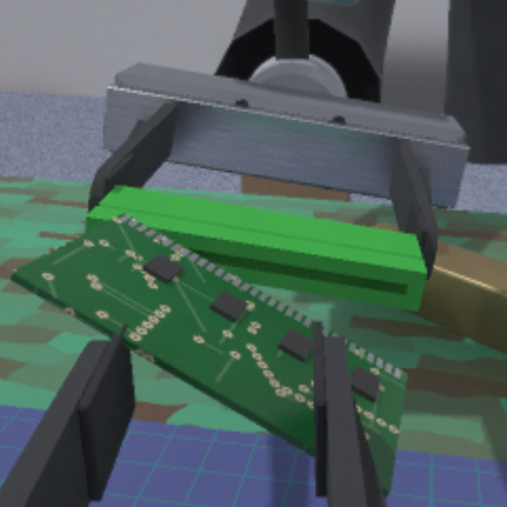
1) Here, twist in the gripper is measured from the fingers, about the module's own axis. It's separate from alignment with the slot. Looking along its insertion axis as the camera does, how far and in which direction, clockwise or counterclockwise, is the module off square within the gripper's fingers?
It's 28° clockwise off square in the fingers.
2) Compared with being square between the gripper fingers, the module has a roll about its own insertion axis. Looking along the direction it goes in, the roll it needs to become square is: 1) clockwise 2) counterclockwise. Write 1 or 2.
2
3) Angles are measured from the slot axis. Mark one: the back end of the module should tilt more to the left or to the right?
right
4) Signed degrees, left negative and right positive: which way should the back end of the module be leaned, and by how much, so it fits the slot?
+11°
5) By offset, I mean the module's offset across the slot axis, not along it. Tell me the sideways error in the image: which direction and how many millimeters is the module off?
Right, 2.8 mm
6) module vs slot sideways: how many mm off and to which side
2.8 mm, right
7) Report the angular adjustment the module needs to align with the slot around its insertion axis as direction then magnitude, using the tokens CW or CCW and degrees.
CCW 17
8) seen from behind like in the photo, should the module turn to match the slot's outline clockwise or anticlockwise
anticlockwise
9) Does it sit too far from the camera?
Yes.
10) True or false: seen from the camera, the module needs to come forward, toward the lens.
True
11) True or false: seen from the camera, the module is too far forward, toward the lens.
False
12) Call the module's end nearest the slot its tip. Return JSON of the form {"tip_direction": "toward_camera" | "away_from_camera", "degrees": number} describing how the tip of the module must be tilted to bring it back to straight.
{"tip_direction": "toward_camera", "degrees": 3}
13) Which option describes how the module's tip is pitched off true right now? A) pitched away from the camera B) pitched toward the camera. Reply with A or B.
A
